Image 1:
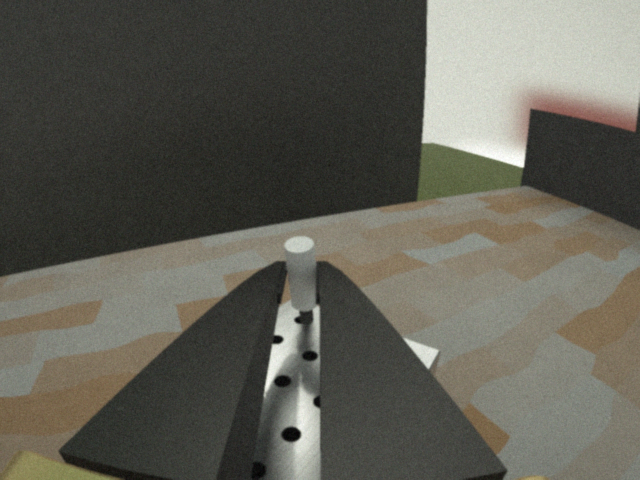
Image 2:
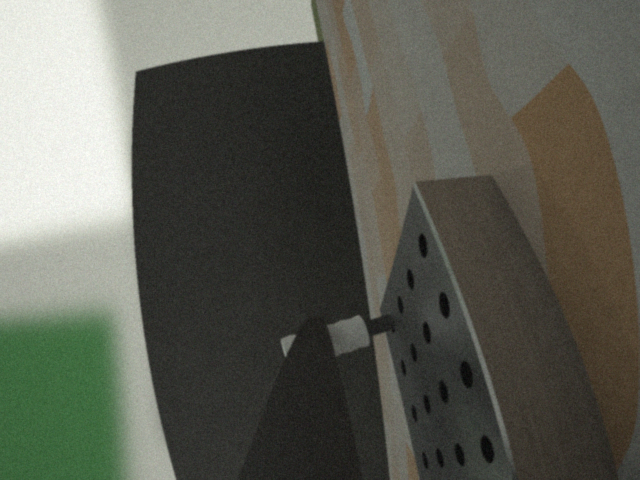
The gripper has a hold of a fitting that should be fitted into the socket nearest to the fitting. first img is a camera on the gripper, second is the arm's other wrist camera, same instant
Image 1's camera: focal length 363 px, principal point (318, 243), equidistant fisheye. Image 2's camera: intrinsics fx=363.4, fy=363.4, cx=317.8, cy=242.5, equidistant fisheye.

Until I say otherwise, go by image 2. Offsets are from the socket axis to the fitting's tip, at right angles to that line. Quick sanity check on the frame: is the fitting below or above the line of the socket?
Above
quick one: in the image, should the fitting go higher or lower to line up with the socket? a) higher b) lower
b
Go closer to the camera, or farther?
Farther.
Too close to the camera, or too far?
Too close.
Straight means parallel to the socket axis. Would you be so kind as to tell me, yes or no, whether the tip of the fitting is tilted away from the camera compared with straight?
Yes
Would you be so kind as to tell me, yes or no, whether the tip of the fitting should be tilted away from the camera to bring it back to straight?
No
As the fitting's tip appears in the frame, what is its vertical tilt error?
Tip tilted up
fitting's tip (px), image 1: (307, 320)
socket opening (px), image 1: (300, 319)
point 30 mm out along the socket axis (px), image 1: (299, 268)
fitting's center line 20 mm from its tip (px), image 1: (303, 290)
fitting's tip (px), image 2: (391, 321)
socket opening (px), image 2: (392, 325)
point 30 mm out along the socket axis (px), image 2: (323, 336)
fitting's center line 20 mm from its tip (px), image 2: (346, 335)
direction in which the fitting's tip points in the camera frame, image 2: [0.95, -0.24, 0.20]
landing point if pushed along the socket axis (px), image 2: (393, 321)
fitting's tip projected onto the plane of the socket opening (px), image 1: (307, 321)
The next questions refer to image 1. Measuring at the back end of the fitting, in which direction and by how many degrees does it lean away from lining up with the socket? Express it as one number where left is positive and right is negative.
+4°
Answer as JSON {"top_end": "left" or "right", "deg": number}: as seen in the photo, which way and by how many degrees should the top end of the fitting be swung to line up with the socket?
{"top_end": "right", "deg": 4}
